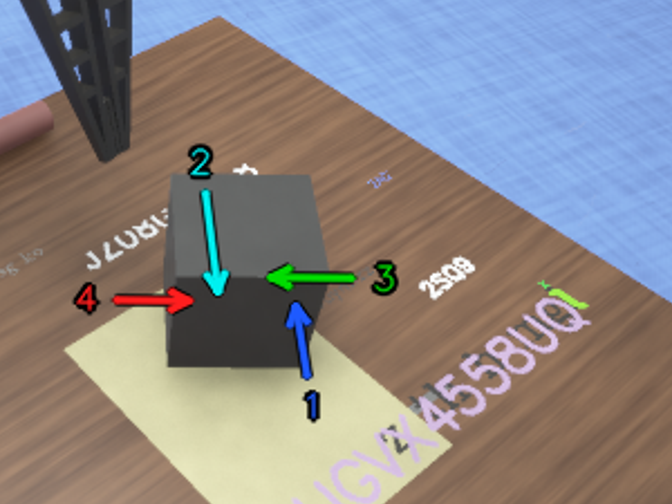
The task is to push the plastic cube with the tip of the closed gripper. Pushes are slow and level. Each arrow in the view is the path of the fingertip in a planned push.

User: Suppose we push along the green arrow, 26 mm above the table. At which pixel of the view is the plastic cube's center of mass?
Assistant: (237, 272)

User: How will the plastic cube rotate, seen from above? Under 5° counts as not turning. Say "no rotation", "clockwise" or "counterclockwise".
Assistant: no rotation
